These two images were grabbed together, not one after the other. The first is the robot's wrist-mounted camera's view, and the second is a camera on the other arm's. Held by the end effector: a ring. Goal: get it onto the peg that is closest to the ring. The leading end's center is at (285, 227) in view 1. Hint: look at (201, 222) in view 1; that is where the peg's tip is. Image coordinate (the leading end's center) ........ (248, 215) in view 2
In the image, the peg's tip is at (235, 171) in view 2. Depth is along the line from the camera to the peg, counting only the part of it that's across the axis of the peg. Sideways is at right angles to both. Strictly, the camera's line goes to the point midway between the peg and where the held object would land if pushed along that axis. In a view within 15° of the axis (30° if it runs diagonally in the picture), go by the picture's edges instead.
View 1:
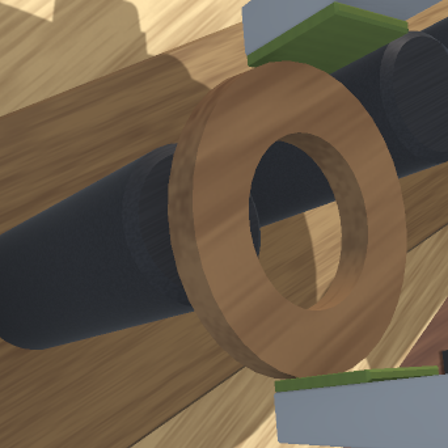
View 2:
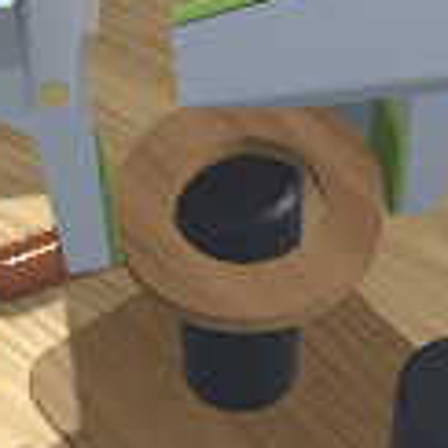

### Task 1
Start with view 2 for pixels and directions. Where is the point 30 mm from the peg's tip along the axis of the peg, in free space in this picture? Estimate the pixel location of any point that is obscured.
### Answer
(233, 43)
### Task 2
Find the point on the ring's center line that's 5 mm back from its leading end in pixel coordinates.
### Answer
(246, 199)
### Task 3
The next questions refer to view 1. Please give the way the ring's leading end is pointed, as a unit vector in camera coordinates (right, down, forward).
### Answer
[-0.68, 0.01, 0.73]
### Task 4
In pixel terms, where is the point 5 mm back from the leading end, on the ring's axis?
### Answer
(311, 222)
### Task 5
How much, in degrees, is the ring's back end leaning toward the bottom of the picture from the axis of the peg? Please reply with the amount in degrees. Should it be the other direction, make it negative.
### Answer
6
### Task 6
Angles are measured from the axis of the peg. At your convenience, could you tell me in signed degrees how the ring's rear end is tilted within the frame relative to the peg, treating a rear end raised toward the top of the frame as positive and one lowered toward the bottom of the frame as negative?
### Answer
-6°
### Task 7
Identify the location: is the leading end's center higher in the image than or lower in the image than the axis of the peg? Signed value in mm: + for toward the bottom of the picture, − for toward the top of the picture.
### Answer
5
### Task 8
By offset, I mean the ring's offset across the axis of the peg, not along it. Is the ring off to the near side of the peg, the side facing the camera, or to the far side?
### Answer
far
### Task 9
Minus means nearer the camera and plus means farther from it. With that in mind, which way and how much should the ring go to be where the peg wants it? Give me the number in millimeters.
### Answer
-12 mm
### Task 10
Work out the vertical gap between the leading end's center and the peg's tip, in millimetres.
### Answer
3
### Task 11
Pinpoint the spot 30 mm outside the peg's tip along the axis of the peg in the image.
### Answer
(350, 164)
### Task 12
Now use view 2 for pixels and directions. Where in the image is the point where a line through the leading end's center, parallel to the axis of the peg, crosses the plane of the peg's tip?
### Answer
(248, 227)
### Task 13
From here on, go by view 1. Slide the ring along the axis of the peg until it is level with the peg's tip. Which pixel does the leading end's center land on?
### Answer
(272, 231)
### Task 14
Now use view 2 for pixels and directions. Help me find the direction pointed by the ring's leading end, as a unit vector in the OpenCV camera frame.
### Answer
[0.12, 0.54, 0.83]
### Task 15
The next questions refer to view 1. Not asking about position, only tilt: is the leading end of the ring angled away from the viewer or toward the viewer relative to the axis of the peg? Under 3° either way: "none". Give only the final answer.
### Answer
toward
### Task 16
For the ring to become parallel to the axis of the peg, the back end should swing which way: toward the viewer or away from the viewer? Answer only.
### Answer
toward
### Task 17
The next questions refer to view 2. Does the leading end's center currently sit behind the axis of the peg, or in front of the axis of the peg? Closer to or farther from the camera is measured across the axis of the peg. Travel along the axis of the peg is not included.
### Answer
in front
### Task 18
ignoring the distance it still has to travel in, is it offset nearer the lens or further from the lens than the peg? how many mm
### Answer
nearer the lens, 13 mm
